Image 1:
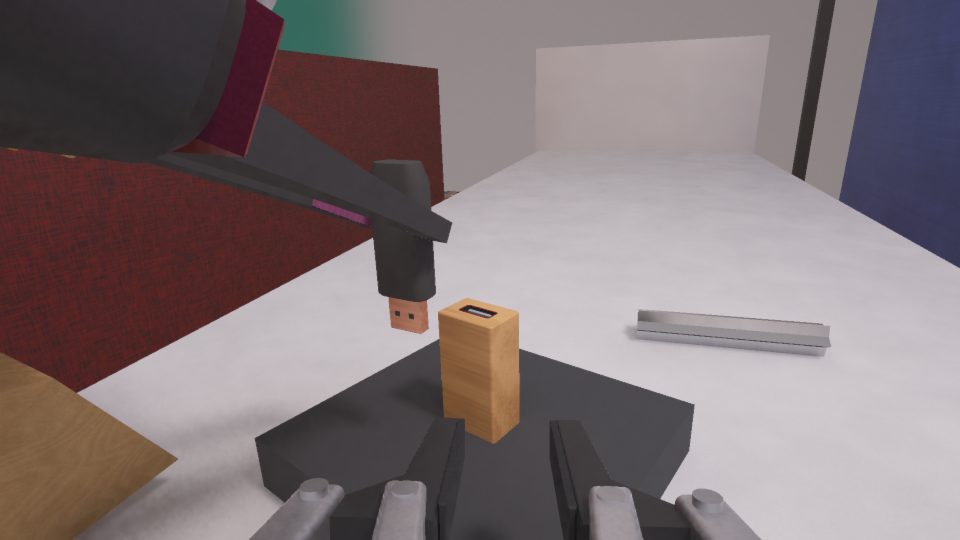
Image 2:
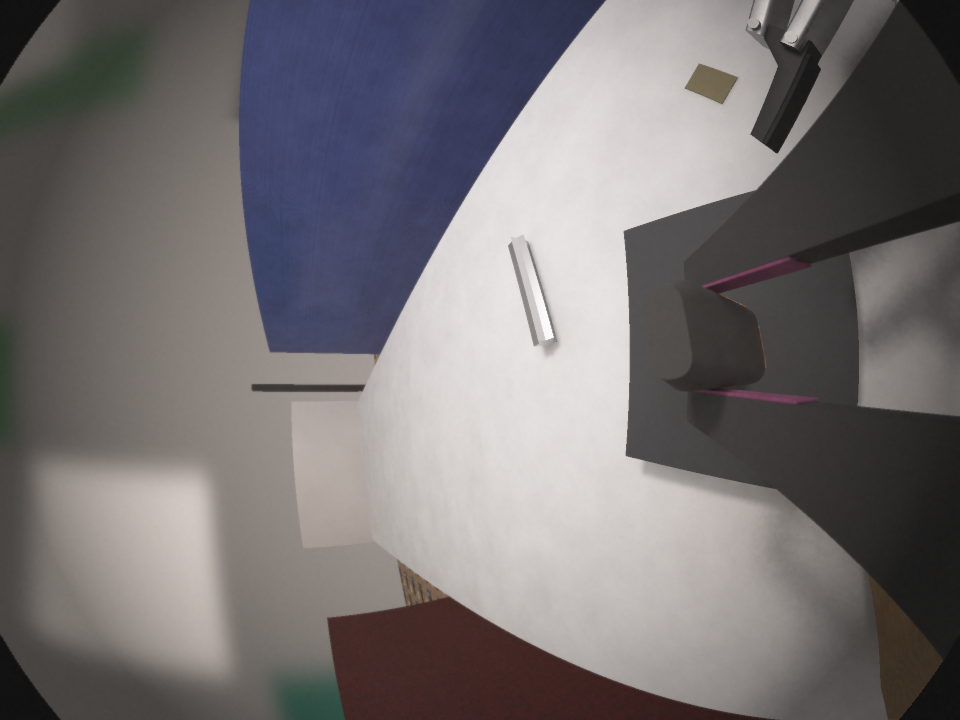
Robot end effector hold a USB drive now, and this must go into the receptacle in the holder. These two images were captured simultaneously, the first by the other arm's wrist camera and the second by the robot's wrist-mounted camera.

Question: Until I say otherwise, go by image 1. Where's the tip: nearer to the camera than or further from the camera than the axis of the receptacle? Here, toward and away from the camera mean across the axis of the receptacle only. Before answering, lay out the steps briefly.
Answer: Image 1: tip at (409, 328), receptacle at (478, 311)
Image 2: tip at (756, 348), receptacle at (683, 326)
Let g be the gap along the axis, d the offset away from image 1's camera, and s the offset to the right in image 1
s ≈ -23.1 mm
In image 1 it looks -4.8 mm out along the axis: 0.92 g + 0.39 d + 0.03 s = -4.8
In image 2 it looks 1.9 mm across the axis (down is positive): 0.83 d - 0.56 s = 1.9
Solving: g = 1.2 mm, d = -13.3 mm
So: nearer

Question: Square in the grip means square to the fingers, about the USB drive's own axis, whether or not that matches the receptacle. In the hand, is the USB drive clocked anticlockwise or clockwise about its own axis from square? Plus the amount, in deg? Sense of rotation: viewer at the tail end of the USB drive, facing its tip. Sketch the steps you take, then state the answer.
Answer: Across its tip, its midline runs from (394, 325) to (425, 331)
Square in the fingers, that would run from (396, 323) to (423, 333)
So it's rolled about 10° anticlockwise
So: anticlockwise, 10°

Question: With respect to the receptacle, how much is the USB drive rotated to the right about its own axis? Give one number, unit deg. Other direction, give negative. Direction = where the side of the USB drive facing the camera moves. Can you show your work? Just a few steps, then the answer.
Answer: Across its tip, its midline runs from (394, 325) to (425, 331)
Matched to the receptacle, that would run from (396, 323) to (423, 333)
So it's rolled about 10° to the right
So: 10

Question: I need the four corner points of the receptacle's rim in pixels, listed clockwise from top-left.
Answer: (459, 309), (468, 305), (496, 313), (487, 318)

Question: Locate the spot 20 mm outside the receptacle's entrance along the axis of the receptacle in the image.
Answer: (476, 257)

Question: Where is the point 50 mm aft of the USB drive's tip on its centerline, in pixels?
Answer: (397, 172)

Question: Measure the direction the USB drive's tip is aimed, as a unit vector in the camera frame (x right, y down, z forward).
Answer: [0.03, 0.95, 0.33]

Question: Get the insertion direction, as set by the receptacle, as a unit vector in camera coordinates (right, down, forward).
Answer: [0.03, 0.95, 0.32]

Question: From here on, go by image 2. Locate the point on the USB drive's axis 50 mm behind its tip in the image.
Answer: (675, 333)

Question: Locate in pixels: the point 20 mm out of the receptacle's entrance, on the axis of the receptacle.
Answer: (650, 320)

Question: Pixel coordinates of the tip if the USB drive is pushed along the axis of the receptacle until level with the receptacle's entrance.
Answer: (757, 348)

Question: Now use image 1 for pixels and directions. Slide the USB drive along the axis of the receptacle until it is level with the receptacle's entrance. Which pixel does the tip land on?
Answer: (410, 332)
